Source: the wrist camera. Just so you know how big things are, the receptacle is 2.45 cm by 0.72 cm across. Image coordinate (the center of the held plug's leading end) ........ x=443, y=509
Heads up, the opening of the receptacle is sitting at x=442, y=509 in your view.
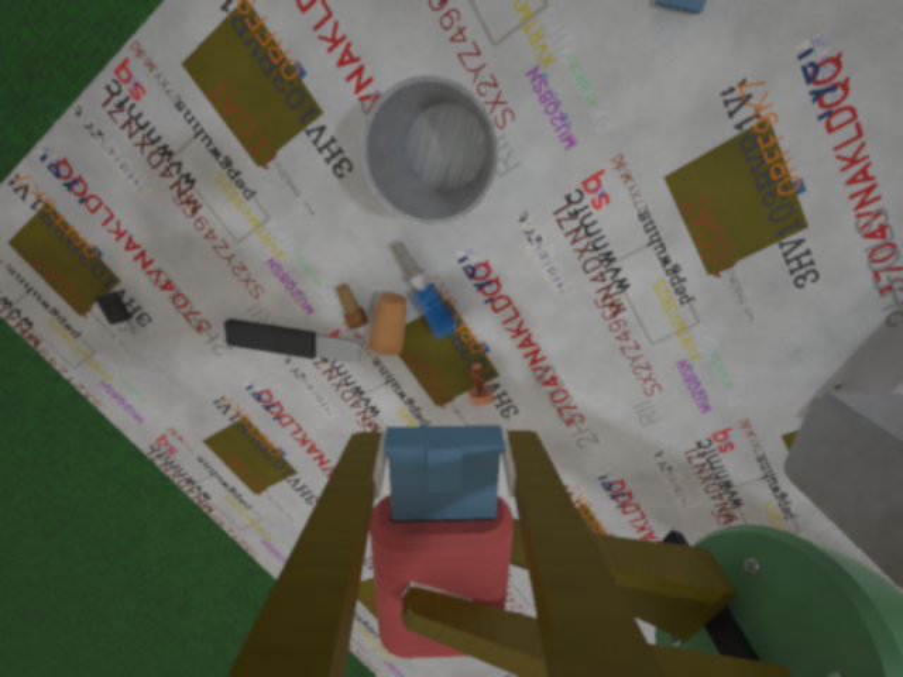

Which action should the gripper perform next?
It's lined up and straight, so slide it straight in.
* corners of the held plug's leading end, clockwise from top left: x=393, y=499, x=492, y=497, x=496, y=519, x=391, y=521
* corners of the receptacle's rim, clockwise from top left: x=391, y=499, x=492, y=496, x=496, y=520, x=389, y=522
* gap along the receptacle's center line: 0.2 mm
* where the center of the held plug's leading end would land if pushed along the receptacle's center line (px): x=443, y=509
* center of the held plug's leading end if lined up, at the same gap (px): x=442, y=508
